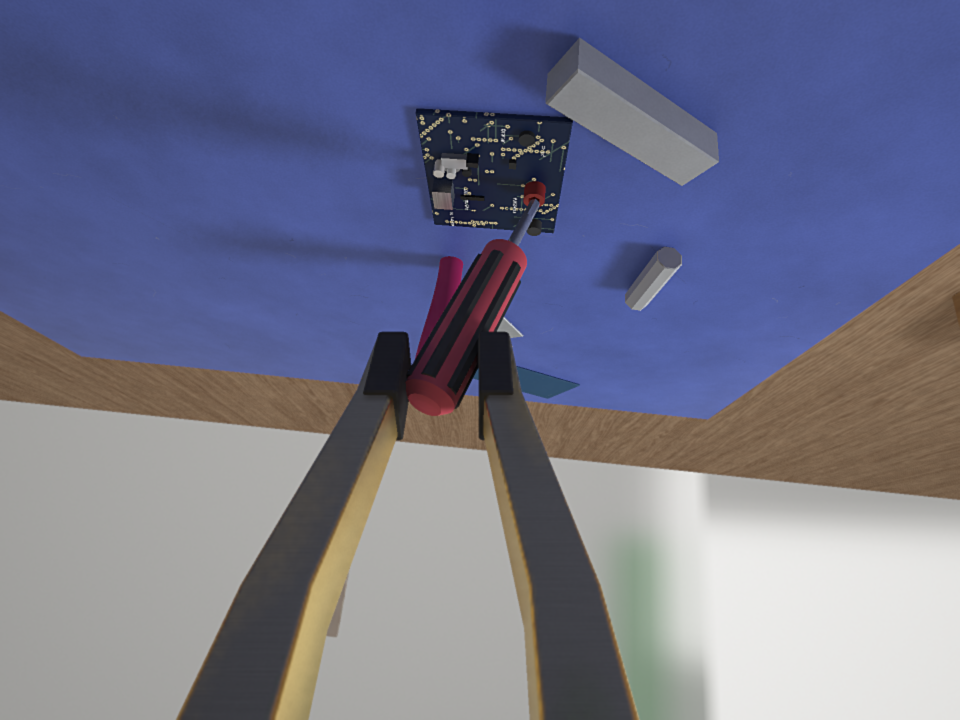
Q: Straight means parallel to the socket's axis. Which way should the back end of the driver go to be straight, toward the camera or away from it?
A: Away from the camera, by 15°.
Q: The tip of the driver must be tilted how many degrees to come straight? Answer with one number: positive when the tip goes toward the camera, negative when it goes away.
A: +15°
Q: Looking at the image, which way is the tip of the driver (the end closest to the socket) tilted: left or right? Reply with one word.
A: right
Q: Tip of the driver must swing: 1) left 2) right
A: 1
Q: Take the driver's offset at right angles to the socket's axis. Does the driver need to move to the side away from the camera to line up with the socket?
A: Yes
